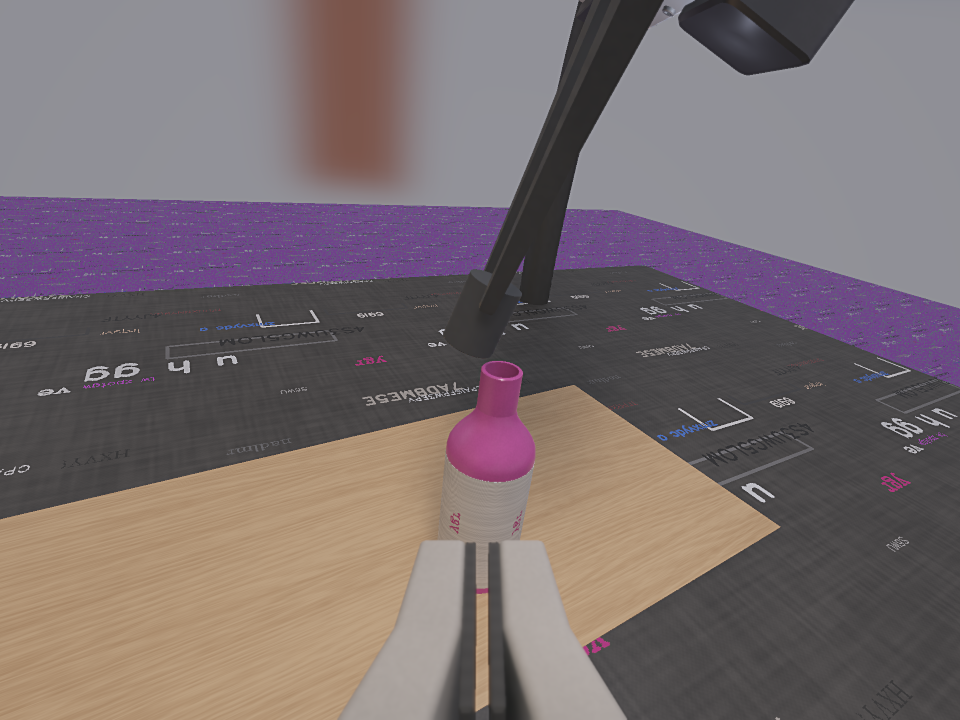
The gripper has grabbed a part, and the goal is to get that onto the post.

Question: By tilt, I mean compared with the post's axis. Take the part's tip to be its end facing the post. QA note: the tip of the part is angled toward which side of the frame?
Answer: Left

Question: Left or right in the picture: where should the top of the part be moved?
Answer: Left

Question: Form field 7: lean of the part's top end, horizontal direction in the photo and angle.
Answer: Right, 18°

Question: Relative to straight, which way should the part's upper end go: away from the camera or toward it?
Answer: Its upper end should go toward the camera.

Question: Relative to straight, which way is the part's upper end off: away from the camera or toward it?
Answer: Its upper end is off away from the camera.

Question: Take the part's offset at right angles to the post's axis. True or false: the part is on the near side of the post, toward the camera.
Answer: False

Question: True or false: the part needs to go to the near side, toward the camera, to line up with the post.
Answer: True

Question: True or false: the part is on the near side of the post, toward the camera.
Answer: False

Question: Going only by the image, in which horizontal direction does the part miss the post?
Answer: Leftward

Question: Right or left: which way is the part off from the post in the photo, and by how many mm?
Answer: Left, 16.9 mm

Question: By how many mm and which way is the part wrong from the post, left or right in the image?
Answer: 16.9 mm left
